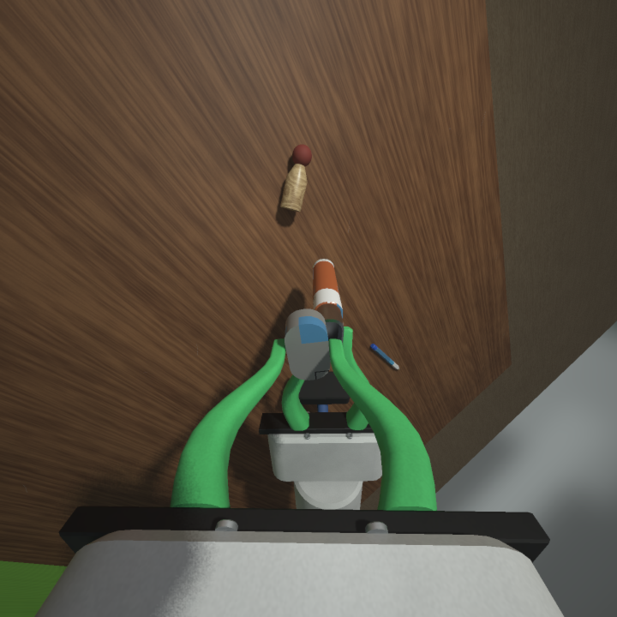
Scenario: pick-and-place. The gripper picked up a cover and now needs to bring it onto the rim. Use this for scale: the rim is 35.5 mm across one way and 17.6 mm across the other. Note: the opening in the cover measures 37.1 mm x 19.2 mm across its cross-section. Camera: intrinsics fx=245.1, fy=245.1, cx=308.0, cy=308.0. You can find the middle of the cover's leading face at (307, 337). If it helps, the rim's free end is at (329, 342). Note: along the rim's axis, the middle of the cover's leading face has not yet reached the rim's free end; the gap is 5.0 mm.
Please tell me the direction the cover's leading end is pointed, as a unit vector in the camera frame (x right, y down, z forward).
[-0.04, -0.52, 0.85]
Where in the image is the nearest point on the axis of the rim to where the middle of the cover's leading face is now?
(329, 347)
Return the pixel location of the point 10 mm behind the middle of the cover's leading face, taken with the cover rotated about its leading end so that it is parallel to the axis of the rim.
(307, 348)
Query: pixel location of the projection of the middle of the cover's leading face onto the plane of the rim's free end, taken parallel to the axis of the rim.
(307, 332)
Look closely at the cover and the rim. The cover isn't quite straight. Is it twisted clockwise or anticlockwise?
anticlockwise
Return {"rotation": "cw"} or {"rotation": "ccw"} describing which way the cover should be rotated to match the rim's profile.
{"rotation": "cw"}
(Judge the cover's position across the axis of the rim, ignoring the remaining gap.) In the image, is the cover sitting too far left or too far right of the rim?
Left
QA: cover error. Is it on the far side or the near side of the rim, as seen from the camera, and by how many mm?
Near side, 8.1 mm
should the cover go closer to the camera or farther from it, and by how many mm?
farther from the camera, 8.1 mm
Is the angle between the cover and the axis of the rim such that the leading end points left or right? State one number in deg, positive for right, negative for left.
-3
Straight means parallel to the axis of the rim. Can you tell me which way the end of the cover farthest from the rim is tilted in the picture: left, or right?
Right
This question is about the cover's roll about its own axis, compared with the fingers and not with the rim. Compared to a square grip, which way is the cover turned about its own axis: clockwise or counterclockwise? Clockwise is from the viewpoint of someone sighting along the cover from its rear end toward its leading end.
counterclockwise
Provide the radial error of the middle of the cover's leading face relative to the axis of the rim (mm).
15.8
